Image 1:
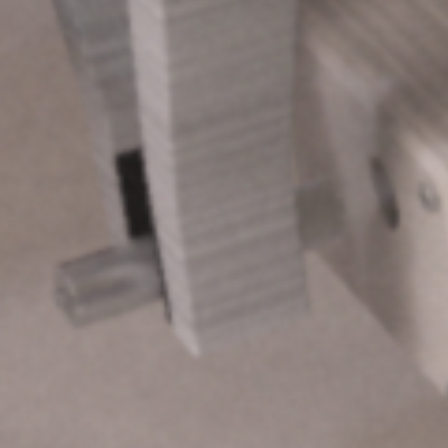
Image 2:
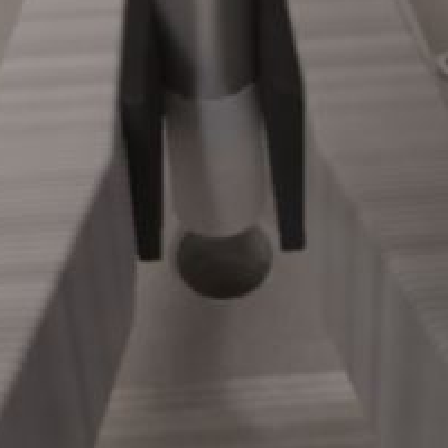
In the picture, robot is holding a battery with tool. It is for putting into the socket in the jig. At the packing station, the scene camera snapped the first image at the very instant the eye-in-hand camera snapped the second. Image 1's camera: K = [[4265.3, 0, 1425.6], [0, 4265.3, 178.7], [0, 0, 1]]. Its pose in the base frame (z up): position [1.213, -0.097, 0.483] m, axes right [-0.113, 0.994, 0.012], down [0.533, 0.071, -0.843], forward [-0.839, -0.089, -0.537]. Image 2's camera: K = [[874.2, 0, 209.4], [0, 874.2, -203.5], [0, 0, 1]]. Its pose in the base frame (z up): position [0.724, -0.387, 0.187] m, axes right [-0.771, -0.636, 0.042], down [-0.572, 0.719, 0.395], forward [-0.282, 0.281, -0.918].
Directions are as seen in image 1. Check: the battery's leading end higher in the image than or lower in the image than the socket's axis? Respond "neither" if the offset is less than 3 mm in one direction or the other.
neither
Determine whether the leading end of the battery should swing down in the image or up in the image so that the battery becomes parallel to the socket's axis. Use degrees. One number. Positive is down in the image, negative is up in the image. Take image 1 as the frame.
0
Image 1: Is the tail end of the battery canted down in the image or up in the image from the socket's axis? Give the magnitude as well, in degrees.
0°
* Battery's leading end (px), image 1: (335, 207)
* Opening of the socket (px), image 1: (381, 191)
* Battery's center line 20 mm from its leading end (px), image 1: (214, 247)
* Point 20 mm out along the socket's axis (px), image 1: (262, 231)
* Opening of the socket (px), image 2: (224, 250)
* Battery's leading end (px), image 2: (219, 200)
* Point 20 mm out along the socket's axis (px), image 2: (215, 117)
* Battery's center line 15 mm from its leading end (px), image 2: (212, 95)
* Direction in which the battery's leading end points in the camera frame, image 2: [0.05, 0.92, 0.40]
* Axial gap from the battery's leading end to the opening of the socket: 8.0 mm
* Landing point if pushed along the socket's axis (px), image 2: (222, 250)
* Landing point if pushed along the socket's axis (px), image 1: (382, 192)
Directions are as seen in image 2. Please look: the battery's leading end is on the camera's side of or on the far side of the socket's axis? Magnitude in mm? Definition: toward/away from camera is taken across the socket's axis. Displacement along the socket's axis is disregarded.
0.0 mm
